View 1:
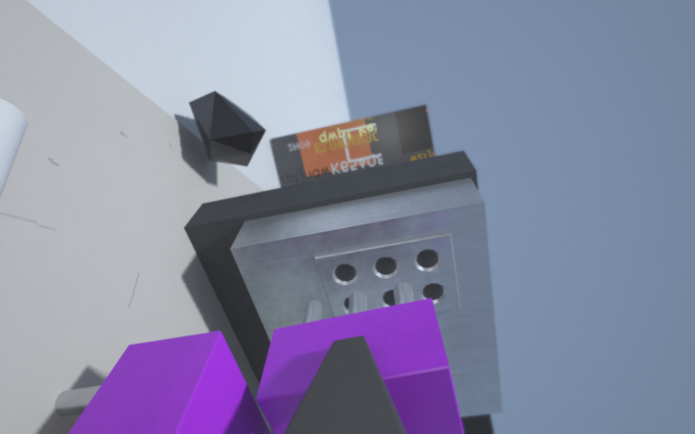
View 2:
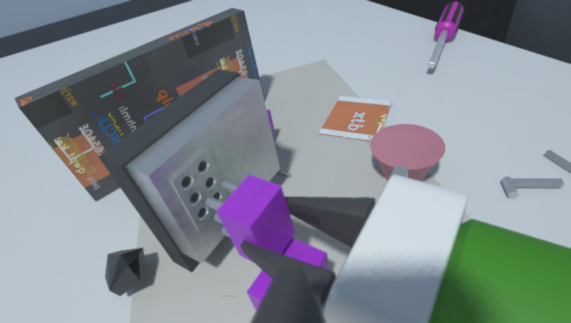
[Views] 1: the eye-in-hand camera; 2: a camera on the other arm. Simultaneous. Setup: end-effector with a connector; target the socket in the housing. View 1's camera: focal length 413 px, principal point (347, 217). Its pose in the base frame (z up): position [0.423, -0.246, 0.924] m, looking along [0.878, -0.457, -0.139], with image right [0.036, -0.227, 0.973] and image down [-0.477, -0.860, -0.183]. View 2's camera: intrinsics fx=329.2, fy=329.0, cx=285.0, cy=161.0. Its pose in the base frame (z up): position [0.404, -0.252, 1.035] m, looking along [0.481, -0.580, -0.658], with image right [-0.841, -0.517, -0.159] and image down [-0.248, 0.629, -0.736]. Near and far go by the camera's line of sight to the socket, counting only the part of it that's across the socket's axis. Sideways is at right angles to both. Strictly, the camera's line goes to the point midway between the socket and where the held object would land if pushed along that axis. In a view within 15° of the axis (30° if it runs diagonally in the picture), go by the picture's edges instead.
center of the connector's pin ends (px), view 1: (363, 316)
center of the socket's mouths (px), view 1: (389, 284)
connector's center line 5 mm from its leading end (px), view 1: (363, 328)
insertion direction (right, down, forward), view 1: [0.04, -0.48, 0.88]
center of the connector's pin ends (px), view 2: (224, 207)
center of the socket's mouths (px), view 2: (203, 190)
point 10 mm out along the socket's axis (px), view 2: (217, 196)
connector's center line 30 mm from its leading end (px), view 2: (270, 227)
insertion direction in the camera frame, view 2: [-0.84, -0.25, 0.48]
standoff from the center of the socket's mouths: 12.3 mm
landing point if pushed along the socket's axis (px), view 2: (207, 200)
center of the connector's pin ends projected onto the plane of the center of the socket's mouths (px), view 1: (363, 287)
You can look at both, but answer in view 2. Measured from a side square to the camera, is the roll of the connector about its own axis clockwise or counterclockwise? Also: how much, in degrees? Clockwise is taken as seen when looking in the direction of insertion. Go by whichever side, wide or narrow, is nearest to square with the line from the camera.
clockwise, 26 degrees
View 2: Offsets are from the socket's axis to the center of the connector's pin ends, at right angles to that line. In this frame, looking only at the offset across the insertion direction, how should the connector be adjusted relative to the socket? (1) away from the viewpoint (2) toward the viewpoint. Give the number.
2
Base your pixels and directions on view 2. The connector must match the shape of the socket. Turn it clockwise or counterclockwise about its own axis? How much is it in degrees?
clockwise, 2 degrees
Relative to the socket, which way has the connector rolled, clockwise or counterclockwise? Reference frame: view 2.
counterclockwise
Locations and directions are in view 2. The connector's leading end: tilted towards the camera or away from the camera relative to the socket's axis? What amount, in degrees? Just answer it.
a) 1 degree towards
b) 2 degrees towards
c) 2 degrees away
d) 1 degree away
c
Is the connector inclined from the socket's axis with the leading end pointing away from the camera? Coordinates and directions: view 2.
yes
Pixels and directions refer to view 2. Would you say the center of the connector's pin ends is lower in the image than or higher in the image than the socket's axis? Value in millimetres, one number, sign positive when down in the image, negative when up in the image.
4.1
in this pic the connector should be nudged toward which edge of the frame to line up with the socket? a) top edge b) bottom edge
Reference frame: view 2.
a
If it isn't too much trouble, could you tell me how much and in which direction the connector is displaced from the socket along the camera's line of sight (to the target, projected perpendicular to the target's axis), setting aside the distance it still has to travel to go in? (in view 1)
1.0 mm away from the camera
